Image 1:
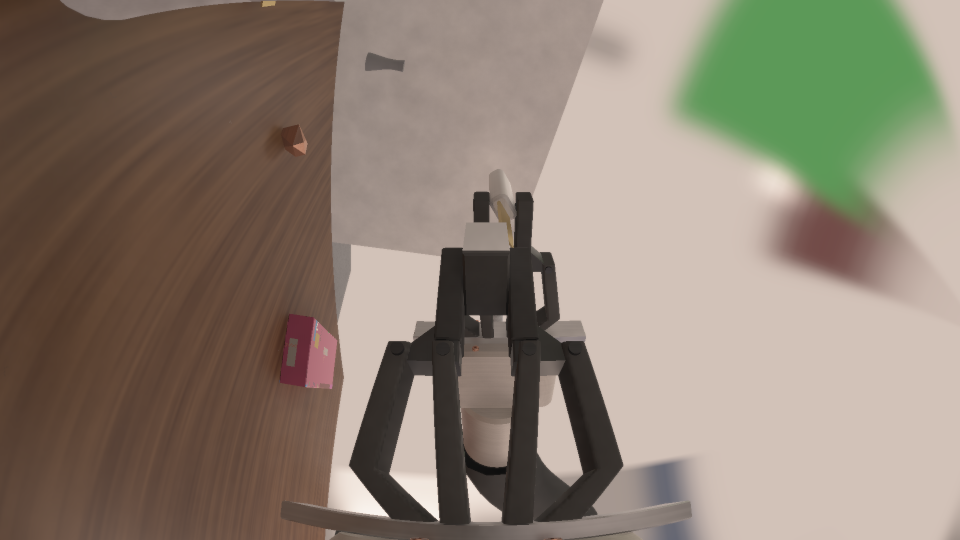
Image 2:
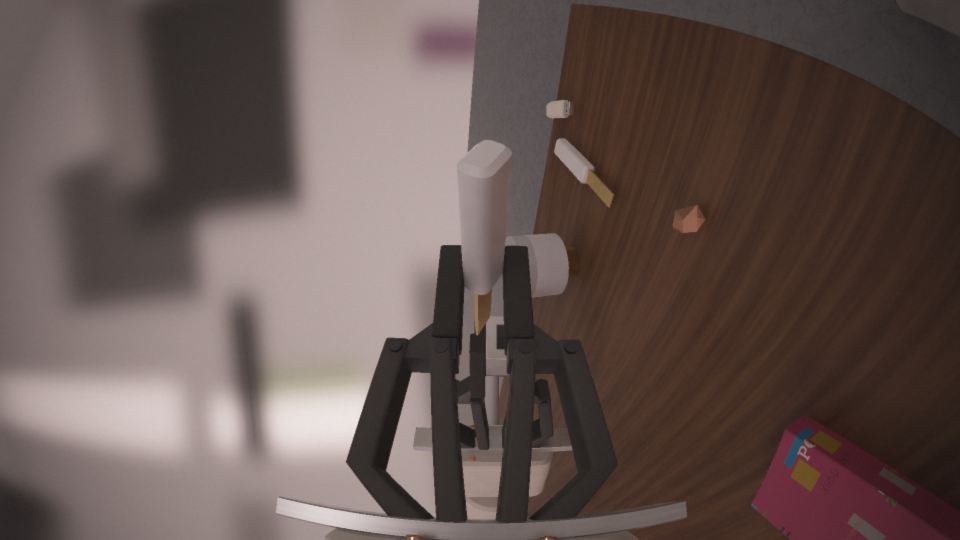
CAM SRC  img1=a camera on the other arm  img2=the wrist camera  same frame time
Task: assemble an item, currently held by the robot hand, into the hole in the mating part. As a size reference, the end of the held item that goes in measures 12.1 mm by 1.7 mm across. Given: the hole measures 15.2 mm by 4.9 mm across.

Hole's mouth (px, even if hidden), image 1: [486, 251]
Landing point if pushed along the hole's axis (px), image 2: [483, 342]
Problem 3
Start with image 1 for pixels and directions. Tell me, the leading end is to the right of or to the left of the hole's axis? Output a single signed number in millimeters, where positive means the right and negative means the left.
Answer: 9.6
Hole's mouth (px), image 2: [501, 336]
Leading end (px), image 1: [507, 239]
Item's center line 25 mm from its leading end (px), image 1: [504, 219]
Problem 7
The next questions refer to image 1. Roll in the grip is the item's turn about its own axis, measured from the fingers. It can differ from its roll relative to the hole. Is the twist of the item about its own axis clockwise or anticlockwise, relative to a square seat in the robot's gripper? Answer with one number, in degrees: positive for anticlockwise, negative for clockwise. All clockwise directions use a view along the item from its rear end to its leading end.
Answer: -29
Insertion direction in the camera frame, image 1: [0.00, 0.50, -0.87]
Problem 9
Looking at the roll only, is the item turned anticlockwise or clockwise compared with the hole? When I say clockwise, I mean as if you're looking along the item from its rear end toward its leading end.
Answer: Clockwise
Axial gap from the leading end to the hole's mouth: 19.3 mm
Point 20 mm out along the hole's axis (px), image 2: [502, 319]
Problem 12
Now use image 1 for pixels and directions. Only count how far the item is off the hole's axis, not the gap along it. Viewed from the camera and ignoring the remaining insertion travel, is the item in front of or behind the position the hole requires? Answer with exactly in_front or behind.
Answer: behind
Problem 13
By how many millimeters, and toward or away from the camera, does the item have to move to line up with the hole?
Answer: 4.2 mm toward the camera.
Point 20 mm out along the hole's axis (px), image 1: [486, 232]
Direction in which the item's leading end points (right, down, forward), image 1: [0.00, 0.50, -0.87]
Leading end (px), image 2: [483, 325]
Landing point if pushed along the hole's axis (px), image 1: [509, 259]
